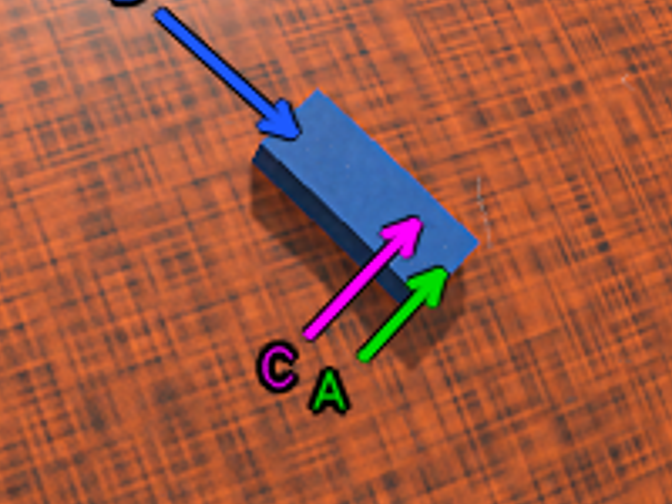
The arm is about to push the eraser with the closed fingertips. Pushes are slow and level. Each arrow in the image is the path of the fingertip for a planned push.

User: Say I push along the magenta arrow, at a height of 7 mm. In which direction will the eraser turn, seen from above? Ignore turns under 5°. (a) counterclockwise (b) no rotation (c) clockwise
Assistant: a
